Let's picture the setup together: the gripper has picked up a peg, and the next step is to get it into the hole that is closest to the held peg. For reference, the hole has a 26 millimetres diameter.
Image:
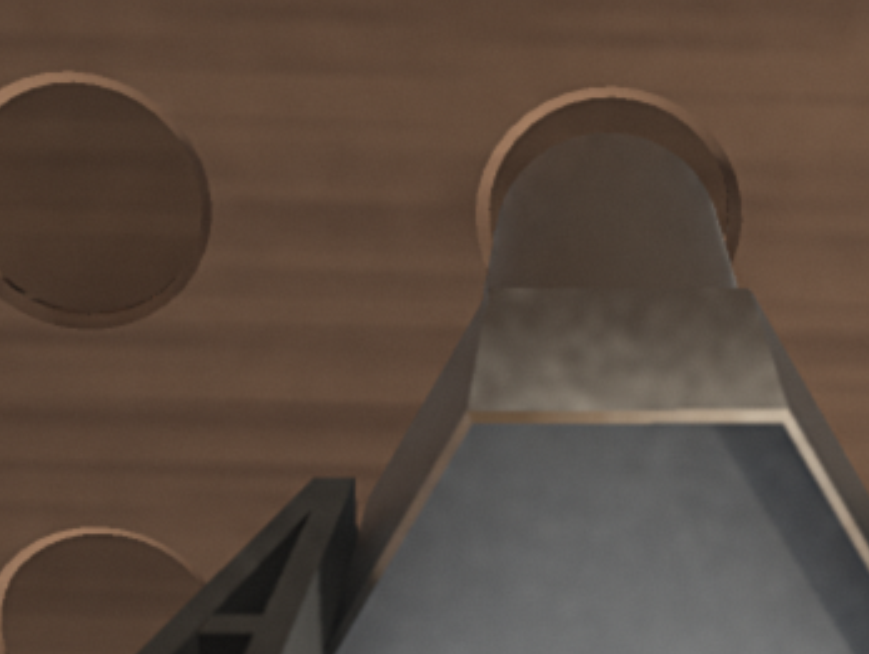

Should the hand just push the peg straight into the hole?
Yes. It's lined up and straight, so push it straight in.

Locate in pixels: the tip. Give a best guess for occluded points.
(607,243)

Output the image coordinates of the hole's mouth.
(608,218)

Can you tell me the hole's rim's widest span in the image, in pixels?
241 px

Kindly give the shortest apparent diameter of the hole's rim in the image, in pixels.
231 px

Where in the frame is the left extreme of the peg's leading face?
(495,247)

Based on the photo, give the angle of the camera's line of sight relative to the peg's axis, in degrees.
15°

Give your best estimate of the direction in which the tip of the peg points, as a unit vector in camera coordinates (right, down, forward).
[0.00, -0.29, 0.96]

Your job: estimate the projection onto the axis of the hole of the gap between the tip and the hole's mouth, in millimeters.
10 mm

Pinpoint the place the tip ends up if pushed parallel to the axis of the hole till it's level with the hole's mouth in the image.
(606,216)

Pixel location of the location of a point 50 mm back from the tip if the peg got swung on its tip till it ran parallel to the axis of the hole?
(614,432)
